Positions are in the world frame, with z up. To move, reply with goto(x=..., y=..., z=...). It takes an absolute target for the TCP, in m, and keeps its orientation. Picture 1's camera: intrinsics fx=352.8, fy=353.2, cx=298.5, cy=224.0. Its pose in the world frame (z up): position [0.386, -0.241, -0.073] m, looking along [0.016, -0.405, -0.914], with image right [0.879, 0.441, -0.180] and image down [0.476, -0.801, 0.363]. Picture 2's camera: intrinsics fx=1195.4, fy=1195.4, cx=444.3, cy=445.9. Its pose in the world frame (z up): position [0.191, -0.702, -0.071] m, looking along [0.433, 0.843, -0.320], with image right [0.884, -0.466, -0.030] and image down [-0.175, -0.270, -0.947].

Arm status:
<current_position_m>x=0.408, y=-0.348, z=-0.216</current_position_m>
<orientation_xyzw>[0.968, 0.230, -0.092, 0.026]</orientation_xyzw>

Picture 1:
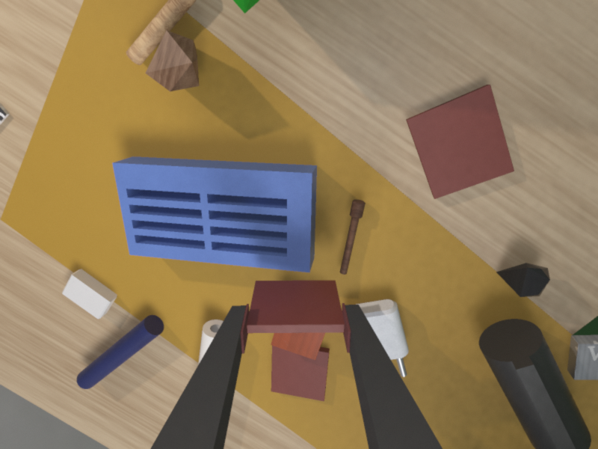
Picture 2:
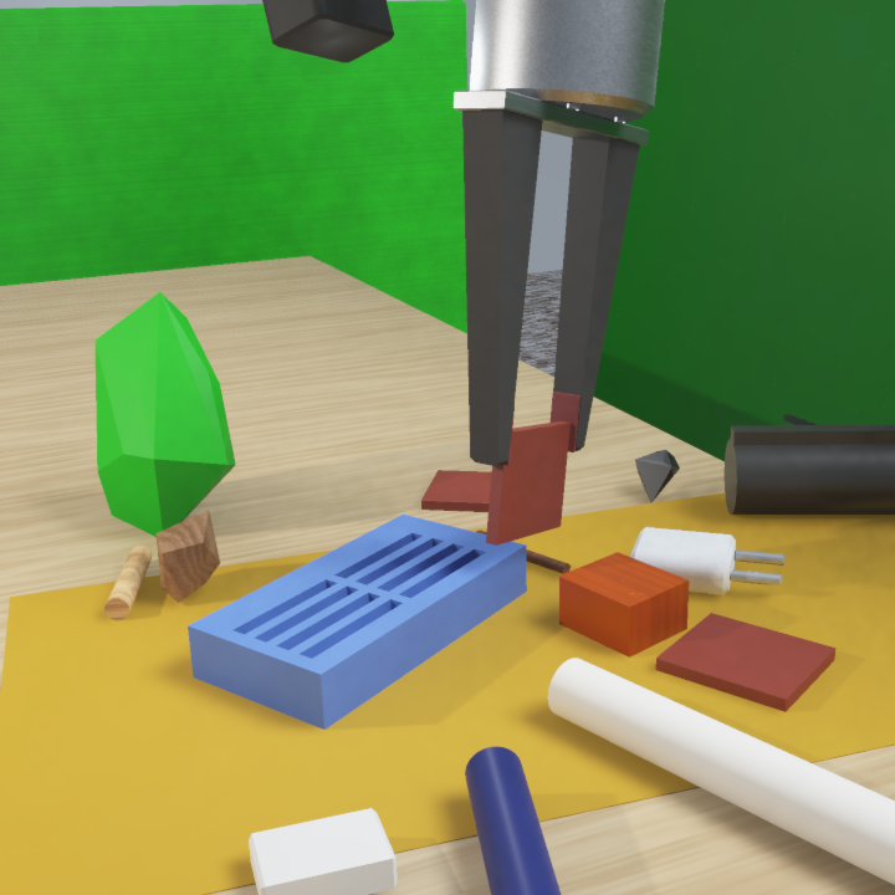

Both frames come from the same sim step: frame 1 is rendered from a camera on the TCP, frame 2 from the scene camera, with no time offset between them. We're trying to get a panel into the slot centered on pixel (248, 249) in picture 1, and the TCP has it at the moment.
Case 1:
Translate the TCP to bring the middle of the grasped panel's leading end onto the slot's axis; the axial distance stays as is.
goto(x=0.374, y=-0.347, z=-0.216)
